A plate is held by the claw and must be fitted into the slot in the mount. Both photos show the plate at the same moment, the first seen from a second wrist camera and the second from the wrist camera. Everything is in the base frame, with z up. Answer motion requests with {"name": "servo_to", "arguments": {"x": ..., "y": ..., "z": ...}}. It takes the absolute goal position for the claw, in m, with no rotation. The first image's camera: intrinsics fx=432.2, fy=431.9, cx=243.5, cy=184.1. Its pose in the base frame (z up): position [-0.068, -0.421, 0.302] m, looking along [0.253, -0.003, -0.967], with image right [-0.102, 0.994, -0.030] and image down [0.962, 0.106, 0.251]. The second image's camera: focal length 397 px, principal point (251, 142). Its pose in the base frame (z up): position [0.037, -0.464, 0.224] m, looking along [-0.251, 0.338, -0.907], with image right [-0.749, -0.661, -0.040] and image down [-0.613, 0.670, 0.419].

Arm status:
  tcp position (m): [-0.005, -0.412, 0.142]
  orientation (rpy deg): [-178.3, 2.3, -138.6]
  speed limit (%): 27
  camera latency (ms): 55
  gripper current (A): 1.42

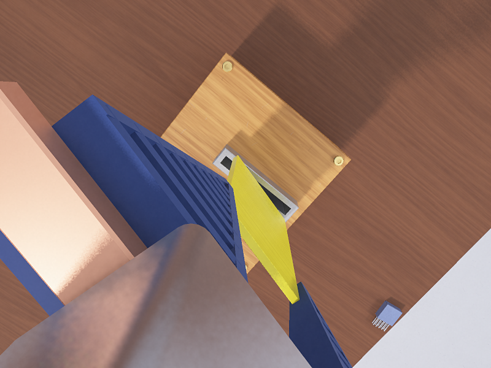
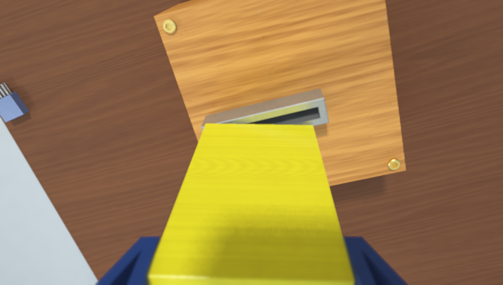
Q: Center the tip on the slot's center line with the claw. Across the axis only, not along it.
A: {"name": "servo_to", "arguments": {"x": -0.006, "y": -0.414, "z": 0.142}}
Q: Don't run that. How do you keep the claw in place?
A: {"name": "servo_to", "arguments": {"x": -0.005, "y": -0.412, "z": 0.142}}
